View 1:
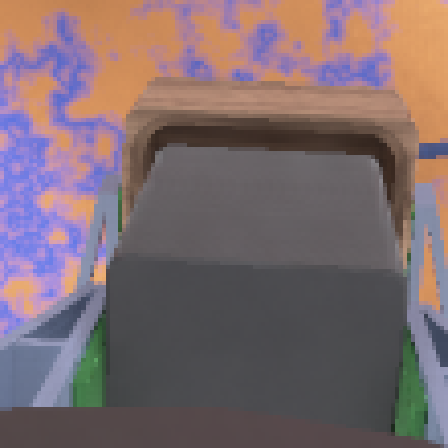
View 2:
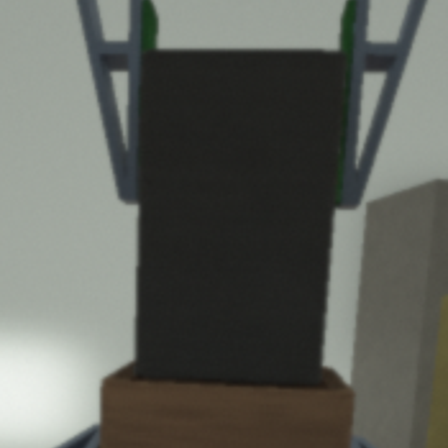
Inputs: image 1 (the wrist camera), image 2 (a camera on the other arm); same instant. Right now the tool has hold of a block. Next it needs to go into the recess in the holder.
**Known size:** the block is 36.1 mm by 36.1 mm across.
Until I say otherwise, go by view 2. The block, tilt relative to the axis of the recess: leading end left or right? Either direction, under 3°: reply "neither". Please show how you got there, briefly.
Leading end at (229, 370)
50 mm back along its center line: (242, 118)
If it were straight, that would be at (242, 118)
The difference has a component of 0.0 px right
At about 5.08 px/mm, that's 0.0 / 5.08 = 0.0 mm
Its back end leans asin(0.0 / 50) = 0° that way
So: neither
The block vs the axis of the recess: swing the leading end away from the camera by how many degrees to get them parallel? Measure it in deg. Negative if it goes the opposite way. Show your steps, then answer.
If it were straight, the block would be seen about 84° from end-on
It's seen about 83° from end-on
Its back end leans 84 - 83 = 1° toward the camera, so its leading end points away from the camera
So: -1
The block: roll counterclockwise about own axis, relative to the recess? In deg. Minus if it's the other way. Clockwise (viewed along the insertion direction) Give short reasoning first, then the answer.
Across its leading end, its midline runs from (146, 367) to (313, 375)
Matched to the recess, that would run from (146, 367) to (313, 375)
So it's rolled about 0°
So: 0
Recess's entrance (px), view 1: (262, 253)
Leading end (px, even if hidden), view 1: (261, 255)
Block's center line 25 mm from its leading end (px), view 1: (256, 308)
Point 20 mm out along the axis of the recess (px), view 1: (258, 292)
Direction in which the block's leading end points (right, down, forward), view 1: [0.12, -0.35, 0.93]
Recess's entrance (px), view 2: (229, 372)
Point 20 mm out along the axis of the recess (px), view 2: (235, 275)
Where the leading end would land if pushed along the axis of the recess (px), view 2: (229, 372)
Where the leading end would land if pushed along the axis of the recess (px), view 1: (261, 255)
